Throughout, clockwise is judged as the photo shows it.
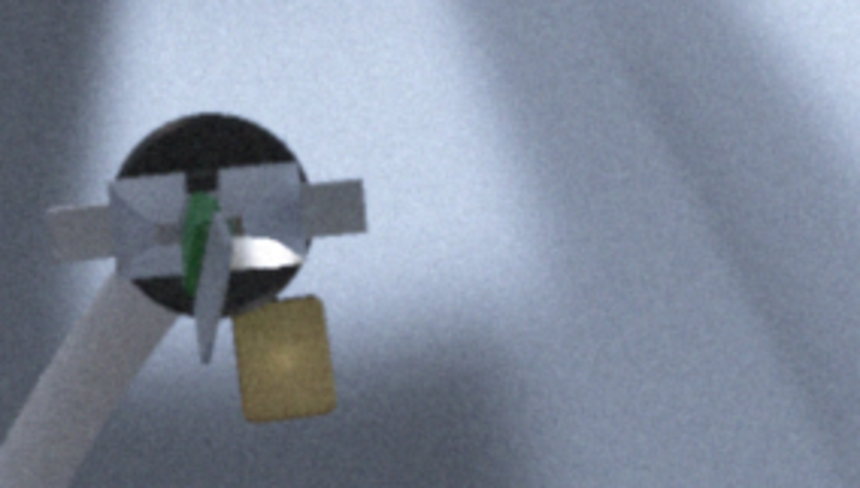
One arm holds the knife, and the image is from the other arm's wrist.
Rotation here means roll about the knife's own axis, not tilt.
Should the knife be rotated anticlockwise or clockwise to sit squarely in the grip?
Anticlockwise
